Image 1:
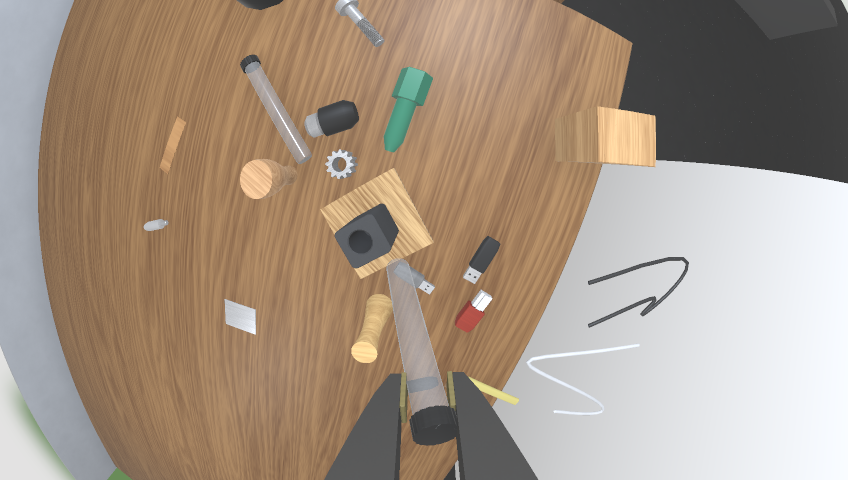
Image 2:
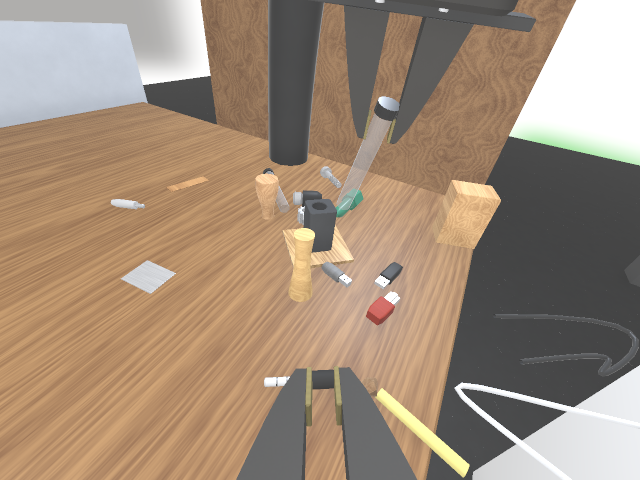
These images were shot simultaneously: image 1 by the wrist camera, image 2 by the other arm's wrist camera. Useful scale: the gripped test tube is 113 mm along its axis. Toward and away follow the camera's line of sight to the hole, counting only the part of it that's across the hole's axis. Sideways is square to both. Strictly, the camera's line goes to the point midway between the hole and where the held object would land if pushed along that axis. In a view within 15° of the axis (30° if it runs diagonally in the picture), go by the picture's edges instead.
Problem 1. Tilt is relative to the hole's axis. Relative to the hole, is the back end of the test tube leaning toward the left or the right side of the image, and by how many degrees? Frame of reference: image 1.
Toward the right side, 17 degrees

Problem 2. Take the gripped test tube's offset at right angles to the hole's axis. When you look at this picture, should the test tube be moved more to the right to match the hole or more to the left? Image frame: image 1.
left

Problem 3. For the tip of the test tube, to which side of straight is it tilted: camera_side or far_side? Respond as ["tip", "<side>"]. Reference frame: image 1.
["tip", "camera_side"]
